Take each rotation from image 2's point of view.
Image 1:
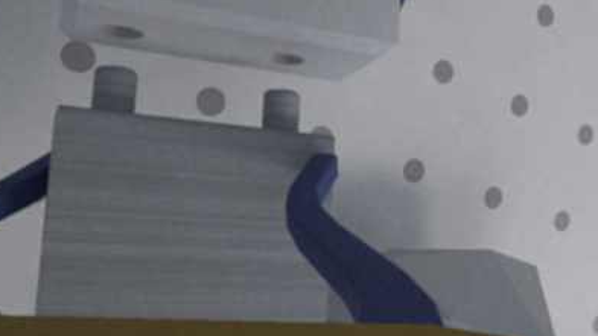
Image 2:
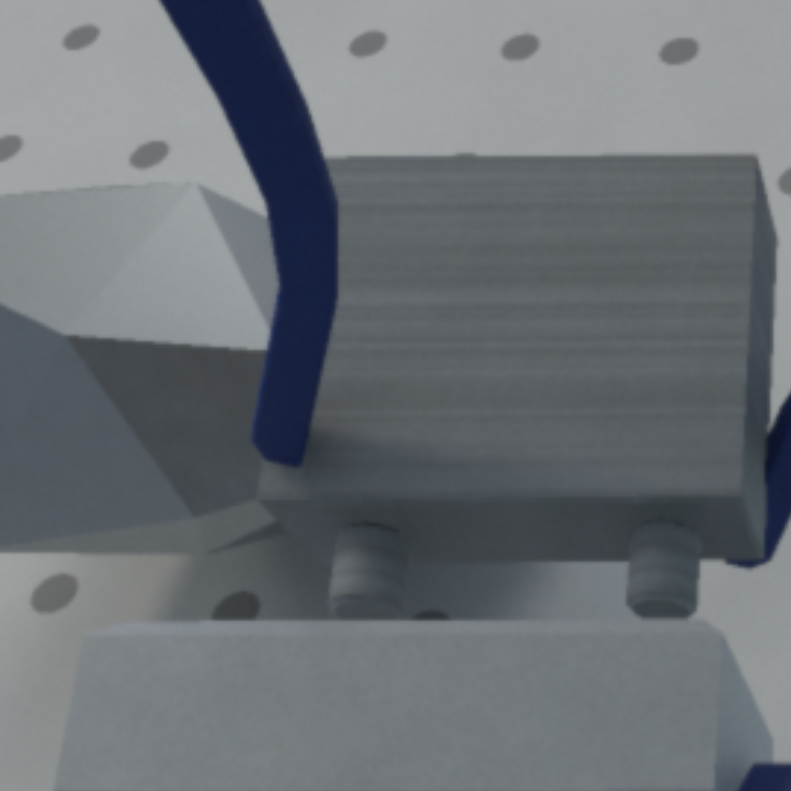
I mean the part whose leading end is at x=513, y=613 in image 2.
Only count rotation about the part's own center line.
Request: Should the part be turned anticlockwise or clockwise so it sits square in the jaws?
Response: Clockwise
